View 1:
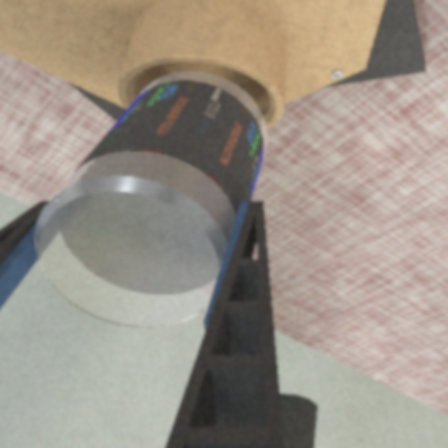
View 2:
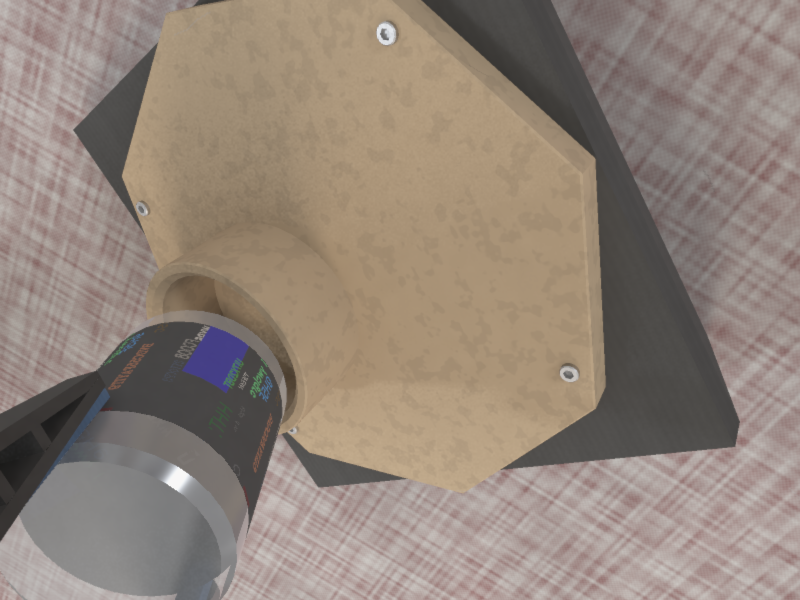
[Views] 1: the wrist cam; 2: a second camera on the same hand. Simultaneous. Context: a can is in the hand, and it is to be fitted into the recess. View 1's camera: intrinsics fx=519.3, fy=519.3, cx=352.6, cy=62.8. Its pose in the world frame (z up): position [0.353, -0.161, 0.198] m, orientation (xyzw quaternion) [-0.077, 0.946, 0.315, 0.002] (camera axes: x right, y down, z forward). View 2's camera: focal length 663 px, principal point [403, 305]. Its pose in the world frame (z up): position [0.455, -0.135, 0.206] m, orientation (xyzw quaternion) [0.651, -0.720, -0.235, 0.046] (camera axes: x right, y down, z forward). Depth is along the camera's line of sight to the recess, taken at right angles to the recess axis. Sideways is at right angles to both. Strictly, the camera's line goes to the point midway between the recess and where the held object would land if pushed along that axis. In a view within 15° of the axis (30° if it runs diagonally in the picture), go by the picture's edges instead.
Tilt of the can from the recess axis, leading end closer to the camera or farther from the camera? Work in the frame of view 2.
farther
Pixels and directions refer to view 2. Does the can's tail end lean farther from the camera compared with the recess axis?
no
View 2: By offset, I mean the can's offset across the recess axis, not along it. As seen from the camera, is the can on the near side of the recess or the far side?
near
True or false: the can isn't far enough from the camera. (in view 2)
True
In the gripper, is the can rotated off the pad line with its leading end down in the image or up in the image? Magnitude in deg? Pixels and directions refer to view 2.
0 degrees
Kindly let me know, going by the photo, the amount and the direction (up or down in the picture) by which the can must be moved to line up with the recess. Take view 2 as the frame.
Up, 3 mm
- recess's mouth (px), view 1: [203, 104]
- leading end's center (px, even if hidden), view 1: [201, 129]
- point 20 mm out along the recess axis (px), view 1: [192, 163]
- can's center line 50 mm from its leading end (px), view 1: [136, 251]
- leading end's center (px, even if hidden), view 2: [201, 385]
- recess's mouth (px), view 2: [222, 354]
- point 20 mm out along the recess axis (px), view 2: [161, 404]
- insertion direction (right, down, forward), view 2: [0.48, -0.50, 0.72]
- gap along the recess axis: 11 mm
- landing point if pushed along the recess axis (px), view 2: [232, 360]
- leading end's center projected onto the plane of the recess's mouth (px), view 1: [206, 99]
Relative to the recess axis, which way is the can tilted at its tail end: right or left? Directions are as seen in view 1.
left
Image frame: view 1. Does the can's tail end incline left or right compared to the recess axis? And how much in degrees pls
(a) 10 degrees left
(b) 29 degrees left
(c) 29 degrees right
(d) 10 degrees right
a
